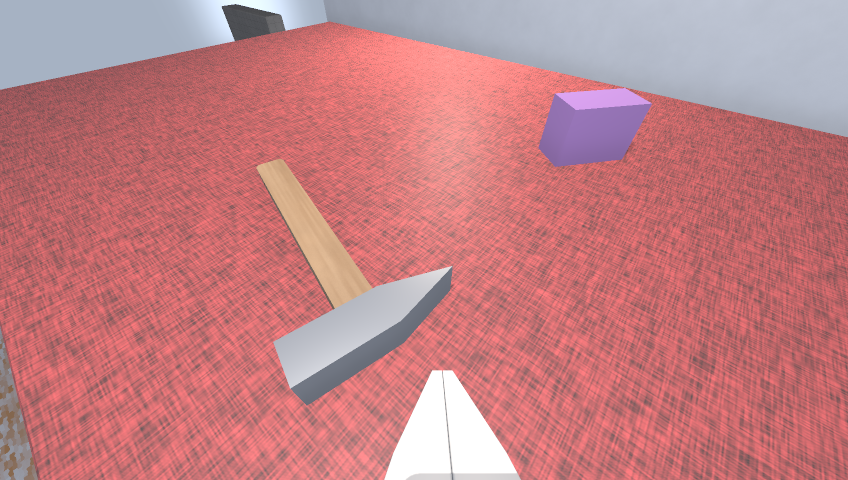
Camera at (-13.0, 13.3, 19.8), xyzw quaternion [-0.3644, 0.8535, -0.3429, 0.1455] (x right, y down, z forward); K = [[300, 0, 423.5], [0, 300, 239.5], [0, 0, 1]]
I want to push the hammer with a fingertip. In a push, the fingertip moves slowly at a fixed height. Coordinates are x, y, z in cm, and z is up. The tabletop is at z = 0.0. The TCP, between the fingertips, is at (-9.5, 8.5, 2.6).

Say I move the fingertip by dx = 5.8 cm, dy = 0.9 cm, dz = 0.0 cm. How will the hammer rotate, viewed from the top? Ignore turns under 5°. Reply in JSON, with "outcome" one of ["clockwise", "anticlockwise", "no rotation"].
{"outcome": "no rotation"}
